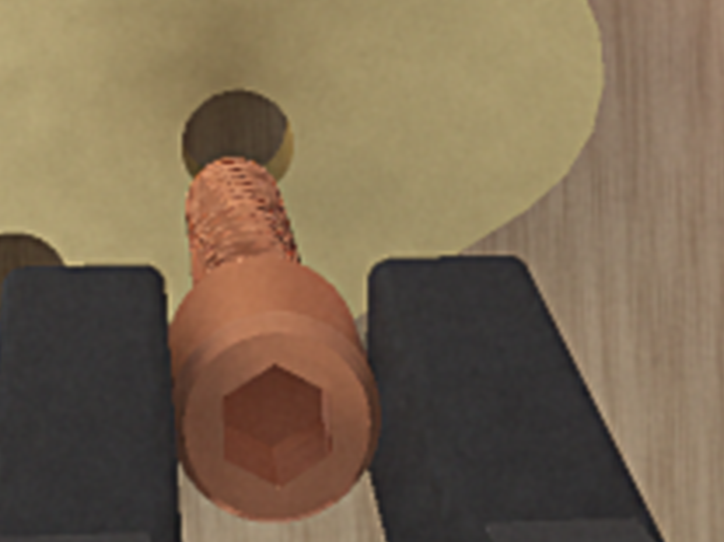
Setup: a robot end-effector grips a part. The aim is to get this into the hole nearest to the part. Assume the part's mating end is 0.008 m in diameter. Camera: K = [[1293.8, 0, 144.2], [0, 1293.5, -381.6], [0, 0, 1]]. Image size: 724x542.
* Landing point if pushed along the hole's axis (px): [226, 166]
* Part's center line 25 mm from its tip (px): [270, 394]
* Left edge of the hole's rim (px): [182, 156]
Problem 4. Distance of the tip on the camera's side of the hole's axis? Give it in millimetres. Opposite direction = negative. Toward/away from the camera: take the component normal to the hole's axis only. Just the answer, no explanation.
-2
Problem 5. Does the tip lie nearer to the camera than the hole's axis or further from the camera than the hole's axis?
Further
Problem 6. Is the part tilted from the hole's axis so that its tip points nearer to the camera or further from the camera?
Further
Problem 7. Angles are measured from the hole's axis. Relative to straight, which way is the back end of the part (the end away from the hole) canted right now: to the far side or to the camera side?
Camera side
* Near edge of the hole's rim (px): [226, 90]
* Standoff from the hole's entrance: 7 mm
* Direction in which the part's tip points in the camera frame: [-0.02, 0.00, 1.00]
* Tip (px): [233, 205]
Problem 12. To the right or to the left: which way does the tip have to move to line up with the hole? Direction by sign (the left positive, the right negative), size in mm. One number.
-1
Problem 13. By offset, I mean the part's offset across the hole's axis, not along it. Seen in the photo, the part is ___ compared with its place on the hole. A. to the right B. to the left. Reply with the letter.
B
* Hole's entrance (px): [237, 145]
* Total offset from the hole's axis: 2 mm
